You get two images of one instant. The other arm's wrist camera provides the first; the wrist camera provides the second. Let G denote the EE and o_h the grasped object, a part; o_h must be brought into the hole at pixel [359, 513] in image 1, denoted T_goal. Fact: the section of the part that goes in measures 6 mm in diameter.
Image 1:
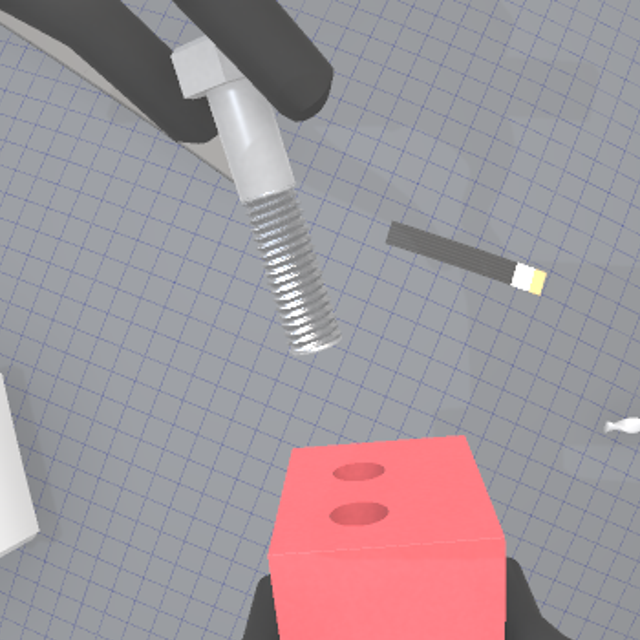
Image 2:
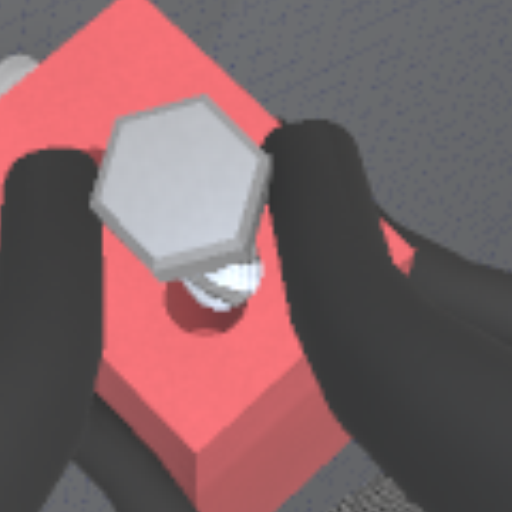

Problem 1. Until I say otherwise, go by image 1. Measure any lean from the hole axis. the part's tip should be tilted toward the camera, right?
yes
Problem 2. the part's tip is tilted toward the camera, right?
no
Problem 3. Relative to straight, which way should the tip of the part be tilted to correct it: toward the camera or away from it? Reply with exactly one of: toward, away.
toward
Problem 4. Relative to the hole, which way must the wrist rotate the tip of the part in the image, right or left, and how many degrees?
Left, 11 degrees
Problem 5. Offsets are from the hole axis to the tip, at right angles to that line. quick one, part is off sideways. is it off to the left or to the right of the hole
to the left
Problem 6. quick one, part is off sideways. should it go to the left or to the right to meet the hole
to the right
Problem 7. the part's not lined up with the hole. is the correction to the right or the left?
to the right
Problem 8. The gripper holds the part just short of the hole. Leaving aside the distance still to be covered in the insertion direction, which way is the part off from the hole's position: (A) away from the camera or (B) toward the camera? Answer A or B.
B
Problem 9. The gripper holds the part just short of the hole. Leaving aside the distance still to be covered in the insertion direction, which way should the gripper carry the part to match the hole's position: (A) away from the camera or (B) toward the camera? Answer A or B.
A
